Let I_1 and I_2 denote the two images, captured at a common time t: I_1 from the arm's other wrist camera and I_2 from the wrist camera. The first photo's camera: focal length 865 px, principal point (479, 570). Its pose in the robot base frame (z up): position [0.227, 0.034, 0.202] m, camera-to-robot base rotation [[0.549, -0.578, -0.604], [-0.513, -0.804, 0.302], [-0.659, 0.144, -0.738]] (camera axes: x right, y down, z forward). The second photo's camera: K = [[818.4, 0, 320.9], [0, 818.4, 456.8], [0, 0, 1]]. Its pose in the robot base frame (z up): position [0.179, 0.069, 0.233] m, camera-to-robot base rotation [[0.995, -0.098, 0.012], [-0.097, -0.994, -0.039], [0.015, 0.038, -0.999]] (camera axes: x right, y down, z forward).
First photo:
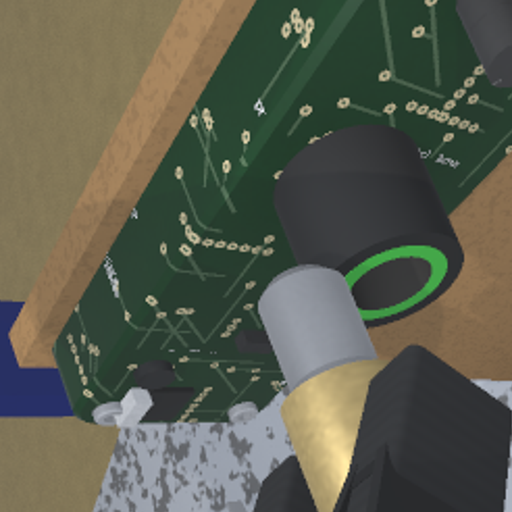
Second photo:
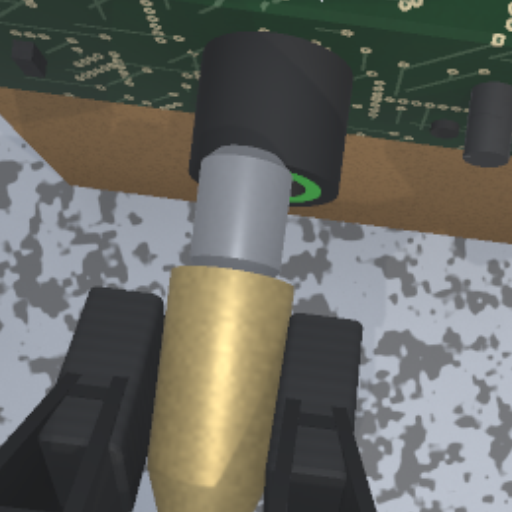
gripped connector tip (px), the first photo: (297, 284)
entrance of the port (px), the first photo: (390, 284)
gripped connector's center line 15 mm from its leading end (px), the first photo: (345, 402)
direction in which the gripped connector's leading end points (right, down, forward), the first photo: [-0.38, -0.91, 0.15]
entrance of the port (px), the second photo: (263, 184)
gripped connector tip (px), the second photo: (249, 156)
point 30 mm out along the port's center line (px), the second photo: (235, 412)
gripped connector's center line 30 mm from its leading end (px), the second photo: (215, 418)
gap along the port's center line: 1 mm
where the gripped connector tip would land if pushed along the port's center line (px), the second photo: (250, 146)
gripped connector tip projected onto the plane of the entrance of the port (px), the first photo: (294, 275)

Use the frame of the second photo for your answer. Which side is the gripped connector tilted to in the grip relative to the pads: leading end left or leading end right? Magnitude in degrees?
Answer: 0°

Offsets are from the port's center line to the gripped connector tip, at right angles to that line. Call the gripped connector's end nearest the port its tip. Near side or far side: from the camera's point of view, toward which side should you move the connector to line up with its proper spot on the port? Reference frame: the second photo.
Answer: Far side

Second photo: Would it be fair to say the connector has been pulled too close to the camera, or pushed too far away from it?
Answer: pulled

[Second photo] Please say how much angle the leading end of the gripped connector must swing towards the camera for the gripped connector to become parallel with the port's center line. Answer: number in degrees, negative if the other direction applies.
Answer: 0
